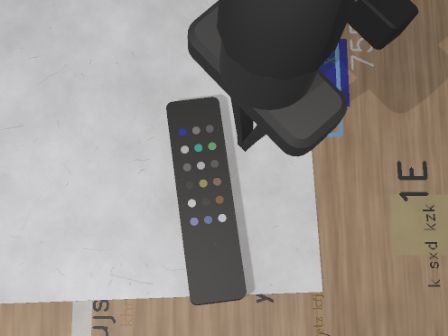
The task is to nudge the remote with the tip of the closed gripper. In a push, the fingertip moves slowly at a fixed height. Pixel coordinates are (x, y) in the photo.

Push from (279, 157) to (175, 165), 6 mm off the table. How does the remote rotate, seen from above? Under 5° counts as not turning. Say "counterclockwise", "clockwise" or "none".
counterclockwise
